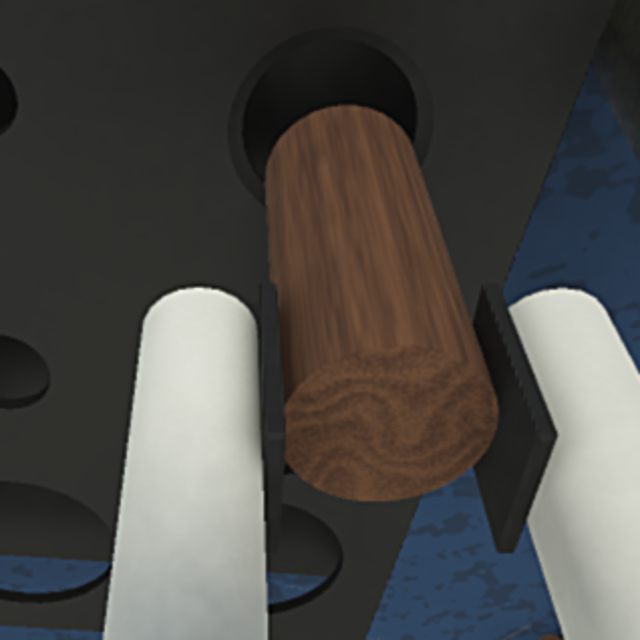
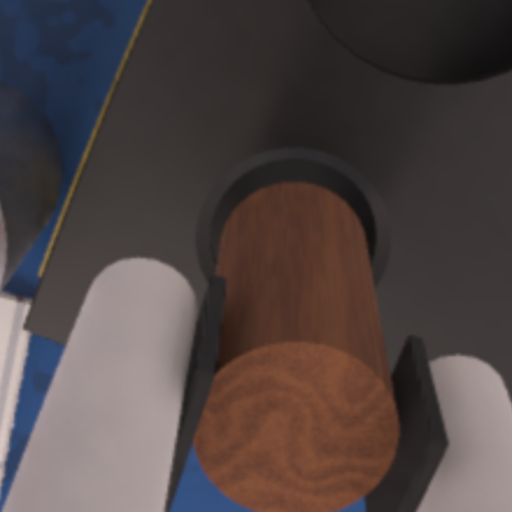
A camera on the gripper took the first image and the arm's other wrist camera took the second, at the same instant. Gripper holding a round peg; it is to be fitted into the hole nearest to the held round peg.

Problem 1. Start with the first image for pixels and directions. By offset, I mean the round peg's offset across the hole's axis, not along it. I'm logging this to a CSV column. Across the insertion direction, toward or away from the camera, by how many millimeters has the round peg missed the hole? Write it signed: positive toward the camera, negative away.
-2.0

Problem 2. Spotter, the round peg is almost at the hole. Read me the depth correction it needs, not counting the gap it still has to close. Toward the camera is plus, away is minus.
+2.0 mm
